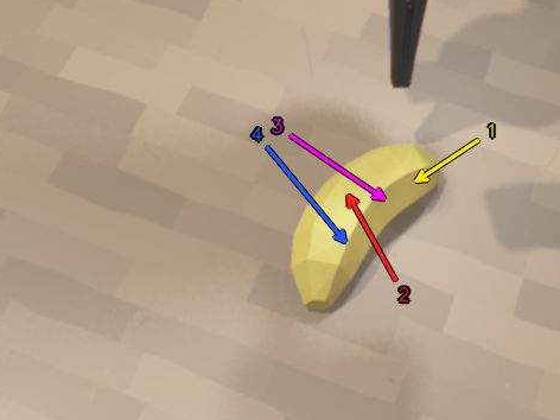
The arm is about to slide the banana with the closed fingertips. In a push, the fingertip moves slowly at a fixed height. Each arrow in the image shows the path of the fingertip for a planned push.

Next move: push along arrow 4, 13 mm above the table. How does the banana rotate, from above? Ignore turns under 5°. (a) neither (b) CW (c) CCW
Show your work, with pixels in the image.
The push goes from (267, 147) to (344, 241).
In the image, it goes mostly down.
The center of mass is at (359, 209).
The push's line passes left of the center of mass.
Pushing down, left of the center of mass, turns it counterclockwise.
Answer: c
